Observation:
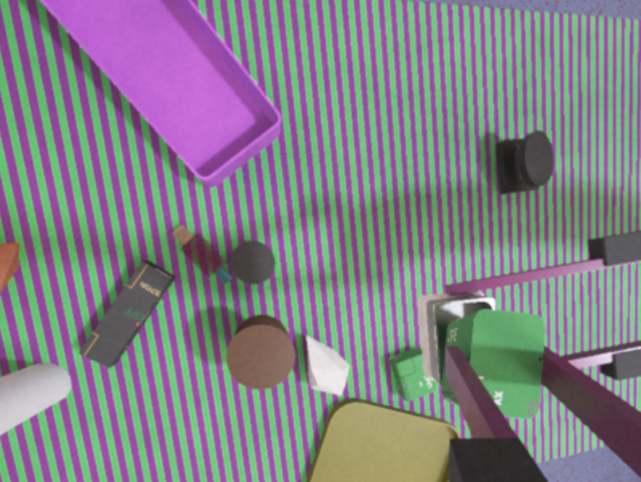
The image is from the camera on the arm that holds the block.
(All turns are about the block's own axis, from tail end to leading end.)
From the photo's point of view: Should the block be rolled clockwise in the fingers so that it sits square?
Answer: No

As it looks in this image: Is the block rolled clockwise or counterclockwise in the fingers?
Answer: Clockwise
